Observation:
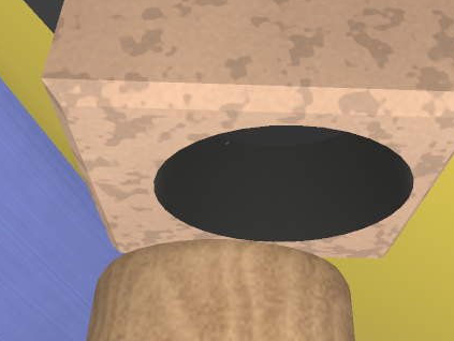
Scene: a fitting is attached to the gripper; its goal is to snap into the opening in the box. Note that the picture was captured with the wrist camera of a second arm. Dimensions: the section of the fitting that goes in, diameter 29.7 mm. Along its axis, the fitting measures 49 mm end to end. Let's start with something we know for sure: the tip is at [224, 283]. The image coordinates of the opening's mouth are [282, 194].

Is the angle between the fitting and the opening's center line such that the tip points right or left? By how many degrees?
0°
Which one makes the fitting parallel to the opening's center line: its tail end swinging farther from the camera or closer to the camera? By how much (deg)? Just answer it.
0°
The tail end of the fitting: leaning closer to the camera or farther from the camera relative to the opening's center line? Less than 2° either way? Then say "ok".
ok
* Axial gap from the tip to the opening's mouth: 11.5 mm
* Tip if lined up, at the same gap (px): [285, 282]
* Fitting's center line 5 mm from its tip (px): [222, 327]
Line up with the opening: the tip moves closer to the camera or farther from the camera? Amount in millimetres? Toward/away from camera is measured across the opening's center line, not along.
Closer, 0.5 mm
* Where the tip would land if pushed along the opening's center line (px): [227, 195]
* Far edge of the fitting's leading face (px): [228, 314]
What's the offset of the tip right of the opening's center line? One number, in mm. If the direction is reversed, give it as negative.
-7.3
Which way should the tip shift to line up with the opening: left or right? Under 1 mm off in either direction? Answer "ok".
Right
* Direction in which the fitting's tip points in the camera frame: [0.01, -0.80, 0.60]
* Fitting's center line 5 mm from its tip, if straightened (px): [222, 327]
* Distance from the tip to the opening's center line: 7.3 mm
